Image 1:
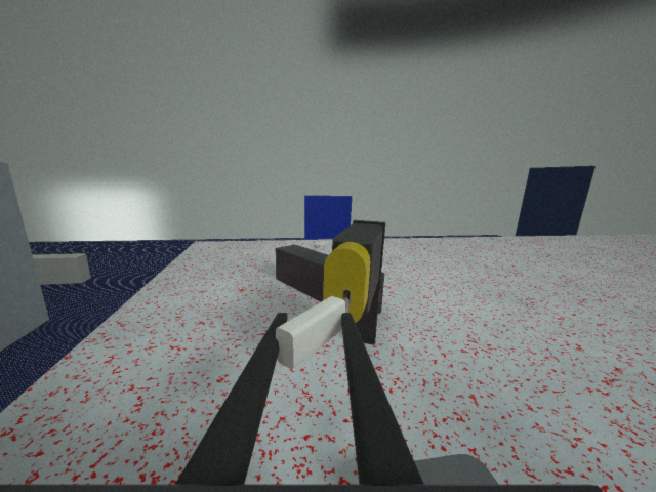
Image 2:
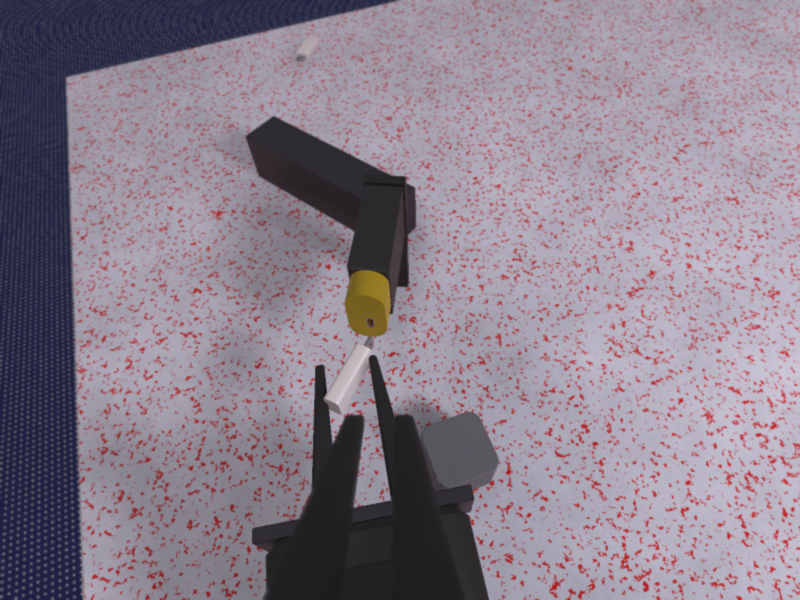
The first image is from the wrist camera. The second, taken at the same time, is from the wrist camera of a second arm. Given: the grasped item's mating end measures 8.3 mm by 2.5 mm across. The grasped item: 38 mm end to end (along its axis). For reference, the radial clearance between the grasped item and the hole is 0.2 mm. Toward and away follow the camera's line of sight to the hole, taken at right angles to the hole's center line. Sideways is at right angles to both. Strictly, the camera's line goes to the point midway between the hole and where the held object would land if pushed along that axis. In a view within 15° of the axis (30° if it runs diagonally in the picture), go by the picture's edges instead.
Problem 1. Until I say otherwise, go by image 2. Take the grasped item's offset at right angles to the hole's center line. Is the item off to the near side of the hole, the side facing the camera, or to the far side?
near
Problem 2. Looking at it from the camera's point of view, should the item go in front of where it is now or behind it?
behind
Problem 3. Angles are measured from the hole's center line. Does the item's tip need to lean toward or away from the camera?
It needs to lean away from the camera.
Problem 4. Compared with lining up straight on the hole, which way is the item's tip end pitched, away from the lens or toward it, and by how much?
Toward the lens, 3°
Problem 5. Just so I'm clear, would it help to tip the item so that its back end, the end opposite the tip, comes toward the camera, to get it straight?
Yes
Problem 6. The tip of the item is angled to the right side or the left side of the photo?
It is angled to the right side.
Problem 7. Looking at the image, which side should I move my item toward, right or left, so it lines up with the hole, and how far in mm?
Left, 2 mm
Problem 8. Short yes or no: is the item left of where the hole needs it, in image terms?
No
